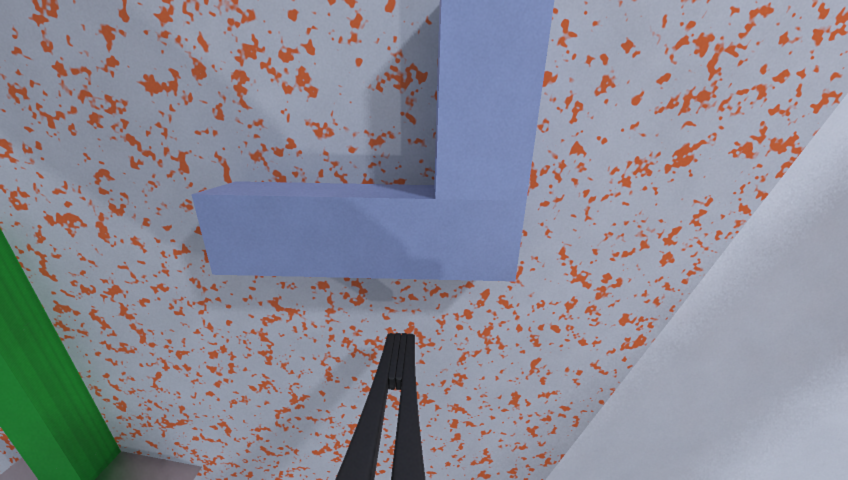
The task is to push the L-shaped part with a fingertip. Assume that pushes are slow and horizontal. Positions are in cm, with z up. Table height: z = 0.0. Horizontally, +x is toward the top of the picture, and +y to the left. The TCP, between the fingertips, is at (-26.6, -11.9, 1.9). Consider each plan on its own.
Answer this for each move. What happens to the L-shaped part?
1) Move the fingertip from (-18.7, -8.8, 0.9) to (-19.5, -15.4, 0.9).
It slides, and turns clockwise by about 10° (seen from above).
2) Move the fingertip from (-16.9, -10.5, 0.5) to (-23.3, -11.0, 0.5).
It slides, and turns counterclockwise by about 15° (seen from above).
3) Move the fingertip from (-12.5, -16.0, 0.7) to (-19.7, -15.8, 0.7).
It slides, and turns clockwise by about 20° (seen from above).
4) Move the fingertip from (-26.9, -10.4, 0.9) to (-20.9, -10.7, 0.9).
It slides, and turns clockwise by about 10° (seen from above).
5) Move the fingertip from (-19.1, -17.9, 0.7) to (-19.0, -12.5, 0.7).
It slides, and turns counterclockwise by about 15° (seen from above).
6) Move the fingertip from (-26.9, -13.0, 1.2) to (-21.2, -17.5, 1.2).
It slides, and turns counterclockwise by about 20° (seen from above).
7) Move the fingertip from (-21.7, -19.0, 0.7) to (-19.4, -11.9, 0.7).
It slides, and turns counterclockwise by about 10° (seen from above).
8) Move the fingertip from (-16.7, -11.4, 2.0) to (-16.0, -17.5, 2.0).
It slides, and turns clockwise by about 35° (seen from above).
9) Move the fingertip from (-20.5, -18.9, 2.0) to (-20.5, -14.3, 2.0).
It slides along with almost no turn.
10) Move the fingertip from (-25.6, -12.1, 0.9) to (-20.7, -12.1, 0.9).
It slides along with almost no turn.
